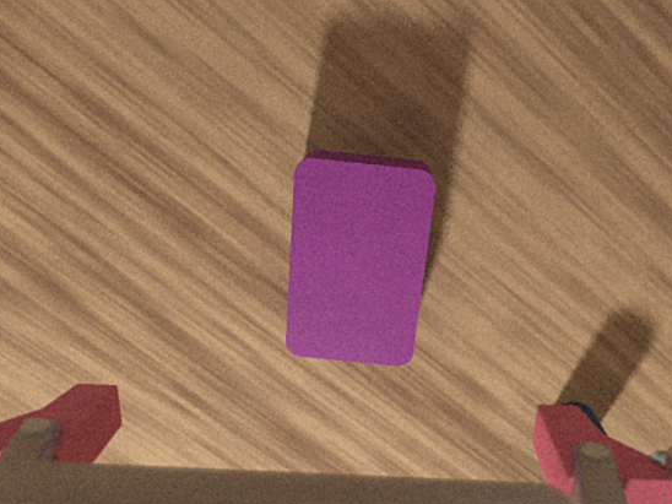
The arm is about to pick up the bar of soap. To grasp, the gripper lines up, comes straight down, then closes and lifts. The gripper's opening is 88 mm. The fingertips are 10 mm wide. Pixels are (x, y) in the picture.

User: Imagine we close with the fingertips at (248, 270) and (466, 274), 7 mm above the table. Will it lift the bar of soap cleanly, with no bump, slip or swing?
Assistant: Yes.
